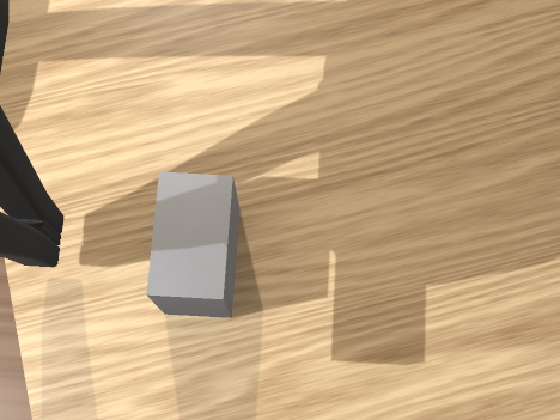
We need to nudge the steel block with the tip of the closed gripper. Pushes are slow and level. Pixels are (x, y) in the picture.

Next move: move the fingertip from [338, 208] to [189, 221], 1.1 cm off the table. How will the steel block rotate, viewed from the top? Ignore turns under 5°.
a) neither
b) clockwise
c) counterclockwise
c
